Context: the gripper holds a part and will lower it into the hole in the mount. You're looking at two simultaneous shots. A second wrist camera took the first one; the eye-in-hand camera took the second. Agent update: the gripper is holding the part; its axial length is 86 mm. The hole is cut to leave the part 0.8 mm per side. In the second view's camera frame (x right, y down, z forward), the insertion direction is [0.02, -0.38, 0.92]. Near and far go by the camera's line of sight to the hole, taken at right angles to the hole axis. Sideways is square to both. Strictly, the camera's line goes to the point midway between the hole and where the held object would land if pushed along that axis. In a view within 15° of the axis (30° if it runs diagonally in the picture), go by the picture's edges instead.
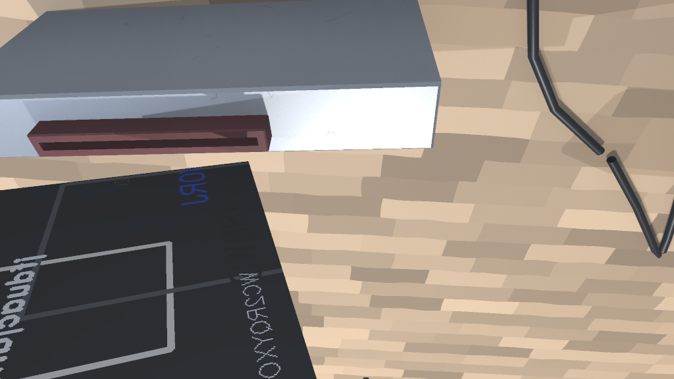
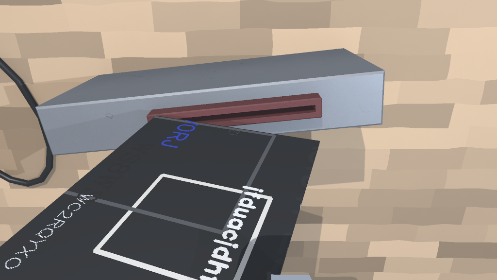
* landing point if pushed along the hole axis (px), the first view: (148, 145)

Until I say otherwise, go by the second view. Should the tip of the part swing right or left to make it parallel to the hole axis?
left

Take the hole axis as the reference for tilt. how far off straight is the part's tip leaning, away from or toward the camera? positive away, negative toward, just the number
-13°

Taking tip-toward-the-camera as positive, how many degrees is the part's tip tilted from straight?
13 degrees
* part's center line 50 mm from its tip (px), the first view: (112, 353)
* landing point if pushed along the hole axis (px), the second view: (233, 115)

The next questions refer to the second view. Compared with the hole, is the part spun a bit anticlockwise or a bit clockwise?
clockwise

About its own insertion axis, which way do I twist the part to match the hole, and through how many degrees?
Counterclockwise, through 6 degrees.
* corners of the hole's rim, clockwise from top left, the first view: (38, 142), (256, 137), (258, 145), (43, 150)
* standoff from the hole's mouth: 1.18 cm
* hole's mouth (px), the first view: (147, 144)
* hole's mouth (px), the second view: (233, 116)
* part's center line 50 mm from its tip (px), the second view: (136, 255)

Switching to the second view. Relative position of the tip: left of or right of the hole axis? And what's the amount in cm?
left, 0.01 cm
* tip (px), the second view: (231, 128)
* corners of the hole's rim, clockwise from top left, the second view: (153, 121), (315, 104), (315, 112), (155, 127)
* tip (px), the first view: (131, 176)
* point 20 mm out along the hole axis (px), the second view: (230, 139)
